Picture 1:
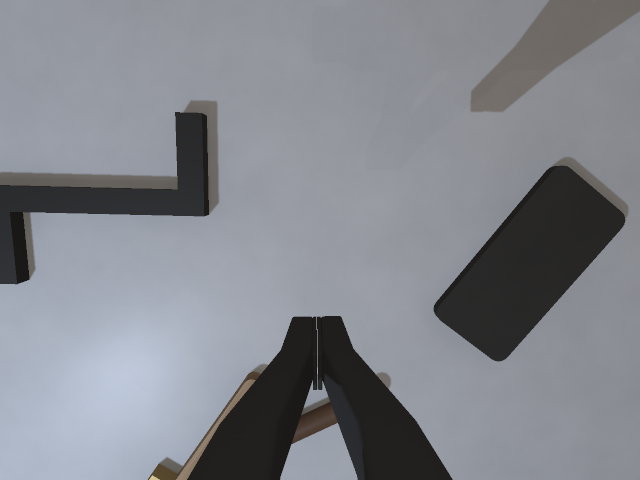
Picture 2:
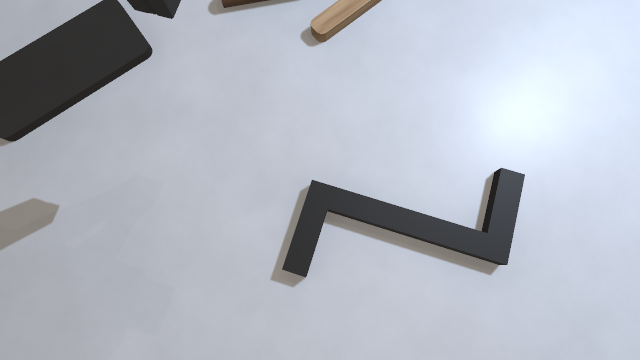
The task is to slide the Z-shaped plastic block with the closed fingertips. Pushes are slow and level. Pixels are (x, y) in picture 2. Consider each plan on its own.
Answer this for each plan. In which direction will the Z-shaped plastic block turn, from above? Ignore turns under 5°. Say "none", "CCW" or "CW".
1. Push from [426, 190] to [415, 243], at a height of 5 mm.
CW
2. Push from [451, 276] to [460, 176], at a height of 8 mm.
CCW
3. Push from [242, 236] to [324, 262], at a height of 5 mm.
CCW
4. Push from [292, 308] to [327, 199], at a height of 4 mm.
CW
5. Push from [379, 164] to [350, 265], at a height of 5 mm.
CCW
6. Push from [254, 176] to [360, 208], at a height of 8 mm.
none
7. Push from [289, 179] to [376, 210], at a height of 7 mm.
none
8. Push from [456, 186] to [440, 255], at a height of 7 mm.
CW
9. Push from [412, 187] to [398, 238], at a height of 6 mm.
none
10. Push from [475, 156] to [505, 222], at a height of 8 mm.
CW
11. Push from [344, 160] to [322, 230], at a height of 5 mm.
CCW
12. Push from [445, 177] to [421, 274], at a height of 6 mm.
CW
